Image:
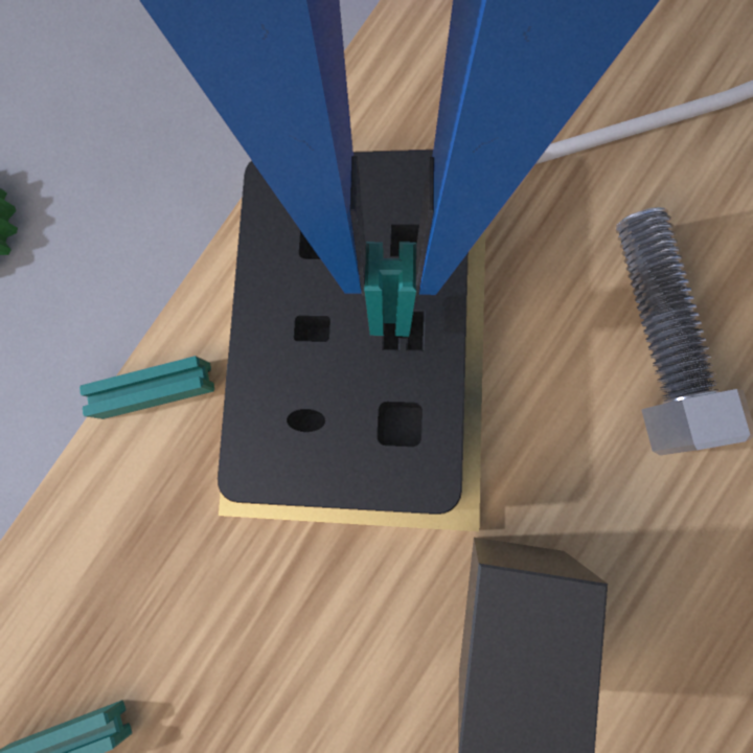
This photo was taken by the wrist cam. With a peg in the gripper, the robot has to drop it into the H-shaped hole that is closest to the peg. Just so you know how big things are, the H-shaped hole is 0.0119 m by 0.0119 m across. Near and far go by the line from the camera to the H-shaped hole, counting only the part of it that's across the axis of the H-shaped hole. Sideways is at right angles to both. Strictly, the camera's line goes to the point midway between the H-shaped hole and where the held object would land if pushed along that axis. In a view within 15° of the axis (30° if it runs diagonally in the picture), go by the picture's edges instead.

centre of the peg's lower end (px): [389, 317]
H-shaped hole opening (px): [403, 329]
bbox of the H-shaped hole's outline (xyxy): [383, 310, 424, 349]
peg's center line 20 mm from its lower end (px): [390, 297]
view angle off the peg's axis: 15°
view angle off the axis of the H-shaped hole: 15°
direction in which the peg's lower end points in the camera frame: [0.02, 0.16, 0.99]

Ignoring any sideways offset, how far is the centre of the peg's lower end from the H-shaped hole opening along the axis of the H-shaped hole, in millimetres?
Unclear from nearly end-on: about 0 to 17 mm. A side view would help.
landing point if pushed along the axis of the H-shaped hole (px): [393, 326]
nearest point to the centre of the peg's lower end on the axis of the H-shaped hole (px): [400, 321]
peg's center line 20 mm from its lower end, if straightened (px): [380, 297]

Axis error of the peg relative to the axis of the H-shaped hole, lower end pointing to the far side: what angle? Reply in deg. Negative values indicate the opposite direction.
3

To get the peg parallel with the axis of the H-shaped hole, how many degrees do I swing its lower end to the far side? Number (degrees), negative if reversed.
-3

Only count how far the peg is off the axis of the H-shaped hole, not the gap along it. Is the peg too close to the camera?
No.

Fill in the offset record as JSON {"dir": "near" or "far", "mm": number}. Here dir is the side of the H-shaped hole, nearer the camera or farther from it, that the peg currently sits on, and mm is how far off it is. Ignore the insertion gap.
{"dir": "far", "mm": 2.3}

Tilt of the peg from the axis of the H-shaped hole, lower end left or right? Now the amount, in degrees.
left, 6°

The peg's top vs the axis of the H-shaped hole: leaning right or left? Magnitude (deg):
right, 6°

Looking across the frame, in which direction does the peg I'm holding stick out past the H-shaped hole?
To the left.

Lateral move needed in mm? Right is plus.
2.3 mm
